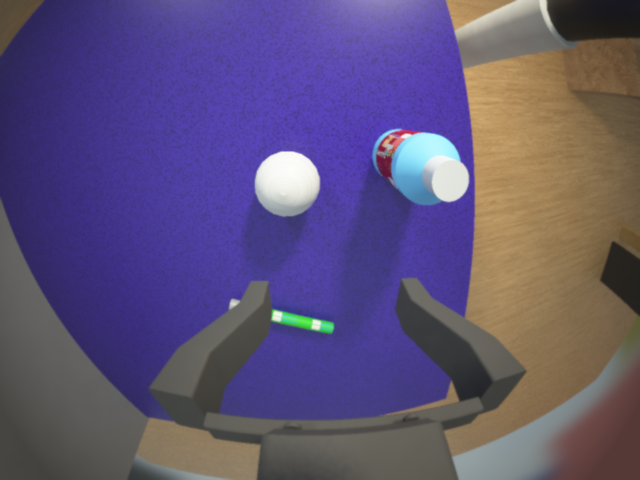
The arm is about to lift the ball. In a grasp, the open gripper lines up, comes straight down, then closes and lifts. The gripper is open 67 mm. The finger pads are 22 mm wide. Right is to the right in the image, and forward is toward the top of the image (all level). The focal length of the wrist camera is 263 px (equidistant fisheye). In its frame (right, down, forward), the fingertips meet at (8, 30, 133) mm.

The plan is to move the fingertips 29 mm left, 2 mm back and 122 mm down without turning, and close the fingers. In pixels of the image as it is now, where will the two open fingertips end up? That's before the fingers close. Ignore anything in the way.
(259, 218) and (331, 217)

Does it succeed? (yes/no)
no
